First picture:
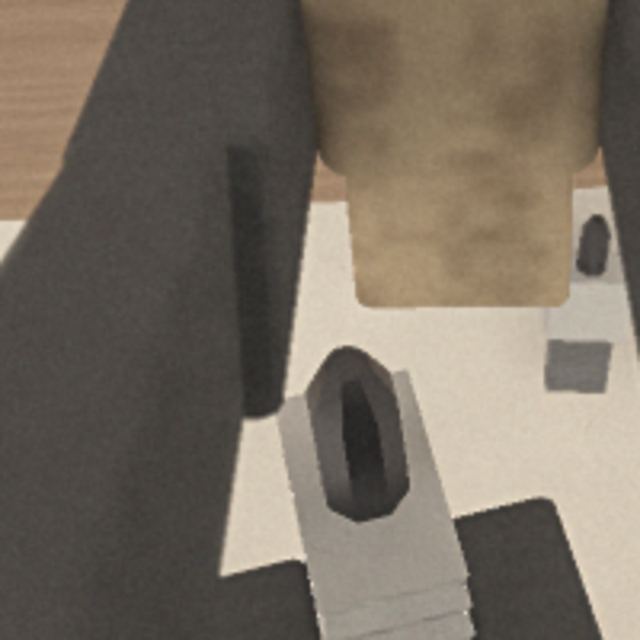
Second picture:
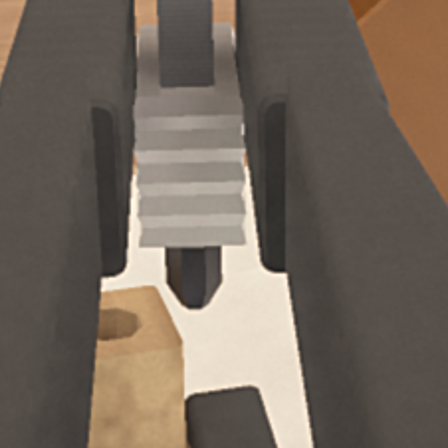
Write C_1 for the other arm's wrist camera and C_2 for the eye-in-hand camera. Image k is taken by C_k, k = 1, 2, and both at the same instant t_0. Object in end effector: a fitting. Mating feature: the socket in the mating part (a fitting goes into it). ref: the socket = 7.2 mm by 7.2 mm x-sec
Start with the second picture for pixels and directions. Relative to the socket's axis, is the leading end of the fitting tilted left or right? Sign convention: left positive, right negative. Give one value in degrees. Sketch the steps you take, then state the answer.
Leading end at (194, 301)
30 mm back along its center line: (186, 62)
If it were straight, that would be at (191, 48)
The difference has a component of 6.5 px left
At about 9.33 px/mm, that's 6.5 / 9.33 = 0.7 mm
Its back end leans asin(0.7 / 30) = 1° that way, so its leading end points right
Answer: -1

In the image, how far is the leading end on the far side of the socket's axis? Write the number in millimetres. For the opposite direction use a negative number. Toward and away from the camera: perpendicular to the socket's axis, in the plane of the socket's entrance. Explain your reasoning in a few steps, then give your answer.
The second picture: leading end at (194, 301), socket at (110, 321)
The first picture: leading end at (345, 363), socket at (461, 219)
Let g be the gap along the axis, d the offset away from the second picture's camera, and s the offset to the right in the second picture
s ≈ 10.0 mm
In the second picture it looks 1.8 mm out along the axis: 0.86 g + 0.5 d - 0.02 s = 1.8
In the first picture it looks 9.9 mm out along the axis: 0.59 g - 0.79 d + 0.17 s = 9.9
Solving: g = 5.8 mm, d = -6.0 mm
Answer: -6.0

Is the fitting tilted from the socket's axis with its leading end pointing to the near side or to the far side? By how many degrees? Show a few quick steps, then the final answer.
If it were straight, the fitting would be seen about 61° from end-on
It's seen about 53° from end-on
Its back end leans 61 - 53 = 8° to the near side, so its leading end points to the far side
Answer: far side, 8°
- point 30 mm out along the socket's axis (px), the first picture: (467, 437)
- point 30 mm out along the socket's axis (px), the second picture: (103, 83)
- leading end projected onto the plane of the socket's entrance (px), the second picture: (195, 348)
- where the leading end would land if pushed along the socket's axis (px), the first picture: (340, 316)
